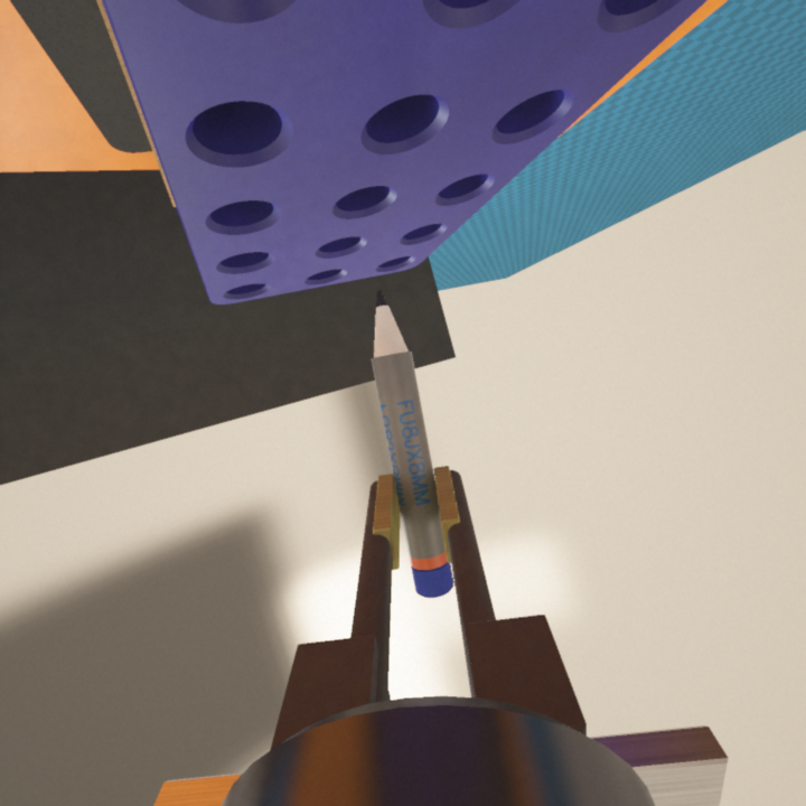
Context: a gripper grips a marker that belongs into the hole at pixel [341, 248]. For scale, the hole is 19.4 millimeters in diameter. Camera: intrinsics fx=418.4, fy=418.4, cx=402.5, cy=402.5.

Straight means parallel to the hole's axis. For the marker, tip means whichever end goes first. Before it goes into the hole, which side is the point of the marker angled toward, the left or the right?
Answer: It's angled toward the right.
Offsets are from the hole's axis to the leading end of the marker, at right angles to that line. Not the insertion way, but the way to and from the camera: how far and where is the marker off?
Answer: 12.5 mm too close to the camera
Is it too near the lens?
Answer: Yes
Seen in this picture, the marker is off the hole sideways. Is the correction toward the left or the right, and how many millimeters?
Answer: Toward the left, 10.6 mm
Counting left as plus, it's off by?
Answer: -10.6 mm
